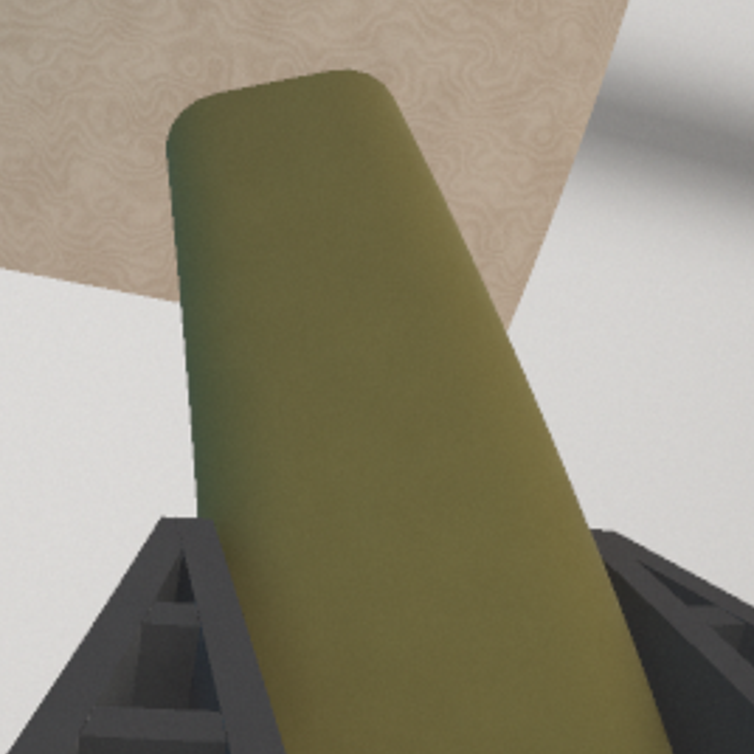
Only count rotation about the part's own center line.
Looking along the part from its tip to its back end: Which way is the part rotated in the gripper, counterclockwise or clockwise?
Clockwise
